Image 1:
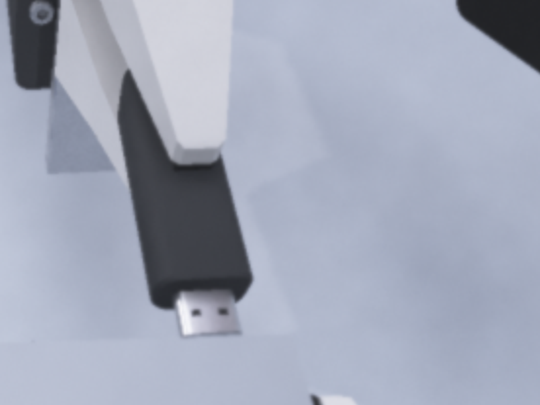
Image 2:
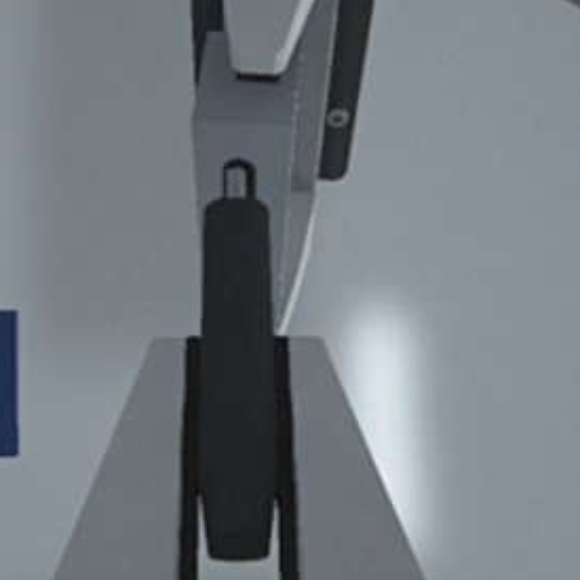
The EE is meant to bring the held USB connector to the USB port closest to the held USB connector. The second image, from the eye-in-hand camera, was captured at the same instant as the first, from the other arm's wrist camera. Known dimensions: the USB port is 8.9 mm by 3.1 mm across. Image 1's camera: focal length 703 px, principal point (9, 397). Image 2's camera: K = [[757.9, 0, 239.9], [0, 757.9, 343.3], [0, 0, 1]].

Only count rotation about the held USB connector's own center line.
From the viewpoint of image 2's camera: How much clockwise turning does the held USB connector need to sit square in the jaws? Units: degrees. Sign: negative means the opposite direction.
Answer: 0
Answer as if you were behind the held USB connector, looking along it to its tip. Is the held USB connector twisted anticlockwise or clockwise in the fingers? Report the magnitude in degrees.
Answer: 0°
